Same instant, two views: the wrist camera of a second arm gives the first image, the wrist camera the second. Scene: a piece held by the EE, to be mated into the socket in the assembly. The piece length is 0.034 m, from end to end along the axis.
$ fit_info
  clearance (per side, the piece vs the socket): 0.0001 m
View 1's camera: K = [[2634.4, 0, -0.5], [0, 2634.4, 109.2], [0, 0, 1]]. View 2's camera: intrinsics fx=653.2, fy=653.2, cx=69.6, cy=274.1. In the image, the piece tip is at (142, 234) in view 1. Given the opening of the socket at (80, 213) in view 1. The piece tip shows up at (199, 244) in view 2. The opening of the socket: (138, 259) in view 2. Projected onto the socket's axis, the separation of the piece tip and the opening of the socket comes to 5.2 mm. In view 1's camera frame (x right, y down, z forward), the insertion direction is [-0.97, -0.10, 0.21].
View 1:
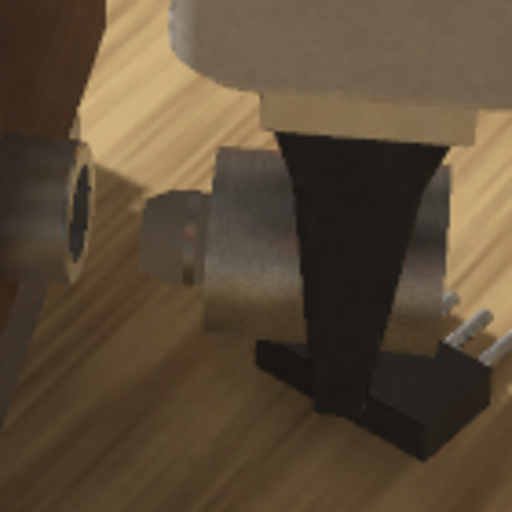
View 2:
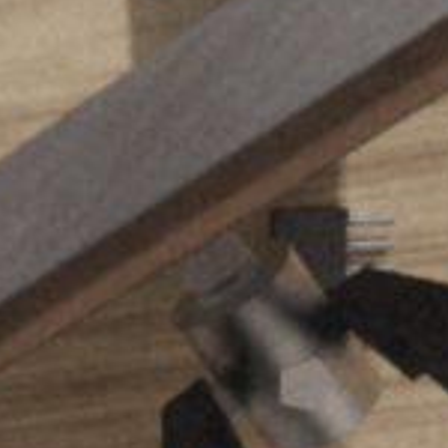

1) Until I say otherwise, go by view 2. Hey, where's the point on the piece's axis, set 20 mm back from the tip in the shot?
(271, 340)

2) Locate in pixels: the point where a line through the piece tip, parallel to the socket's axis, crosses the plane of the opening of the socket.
(181, 216)

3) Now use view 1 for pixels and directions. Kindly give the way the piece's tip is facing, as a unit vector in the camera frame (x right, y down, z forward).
[-0.99, -0.08, 0.13]

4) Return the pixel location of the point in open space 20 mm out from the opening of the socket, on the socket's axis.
(261, 232)

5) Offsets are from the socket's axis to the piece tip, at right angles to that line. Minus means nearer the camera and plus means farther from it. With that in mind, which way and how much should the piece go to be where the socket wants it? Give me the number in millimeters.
-13 mm

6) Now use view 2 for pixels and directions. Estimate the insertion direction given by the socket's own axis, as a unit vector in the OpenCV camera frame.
[-0.55, -0.81, -0.18]

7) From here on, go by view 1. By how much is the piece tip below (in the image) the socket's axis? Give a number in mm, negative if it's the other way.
2

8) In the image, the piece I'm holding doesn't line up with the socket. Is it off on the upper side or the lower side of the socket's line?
lower

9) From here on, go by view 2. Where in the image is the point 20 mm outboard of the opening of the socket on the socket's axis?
(211, 371)

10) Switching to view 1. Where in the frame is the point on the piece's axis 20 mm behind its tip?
(318, 249)

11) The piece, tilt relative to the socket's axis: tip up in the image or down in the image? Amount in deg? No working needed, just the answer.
1° down

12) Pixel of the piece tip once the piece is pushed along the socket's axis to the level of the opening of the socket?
(98, 229)

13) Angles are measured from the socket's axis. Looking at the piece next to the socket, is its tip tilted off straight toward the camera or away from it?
Its tip is tilted off toward the camera.

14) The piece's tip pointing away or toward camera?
toward

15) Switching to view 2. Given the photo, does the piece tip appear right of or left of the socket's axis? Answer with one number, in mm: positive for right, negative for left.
9

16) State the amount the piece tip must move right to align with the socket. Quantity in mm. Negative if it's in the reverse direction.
-9
